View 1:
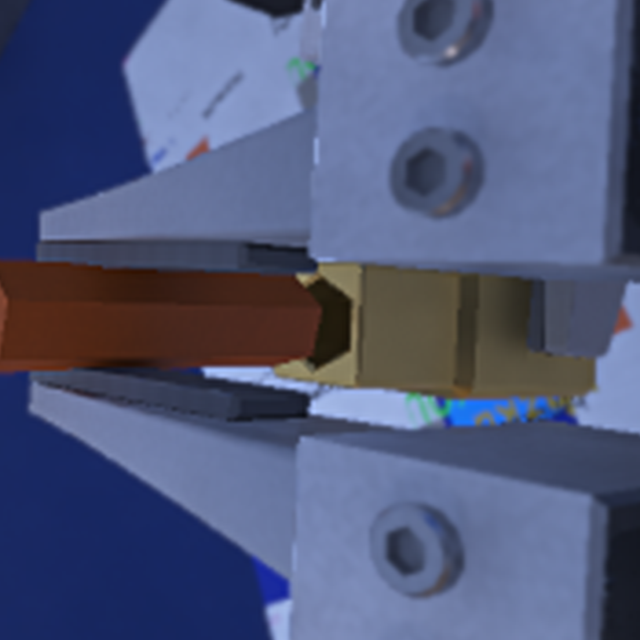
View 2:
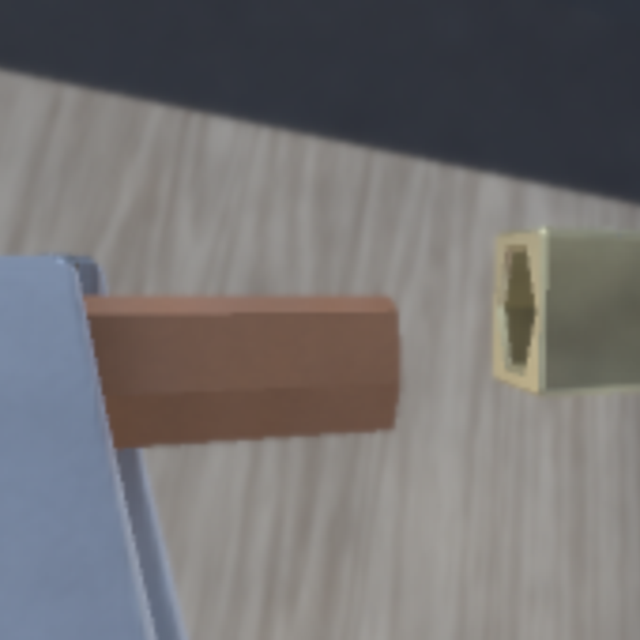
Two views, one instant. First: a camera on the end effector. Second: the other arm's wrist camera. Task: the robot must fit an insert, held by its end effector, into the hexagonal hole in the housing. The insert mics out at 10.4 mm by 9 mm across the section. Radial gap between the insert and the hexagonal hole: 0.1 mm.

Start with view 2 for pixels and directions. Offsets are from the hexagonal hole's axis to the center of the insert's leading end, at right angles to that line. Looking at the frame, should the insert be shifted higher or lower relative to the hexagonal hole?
Higher
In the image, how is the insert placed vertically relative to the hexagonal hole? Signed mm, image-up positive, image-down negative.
-4 mm
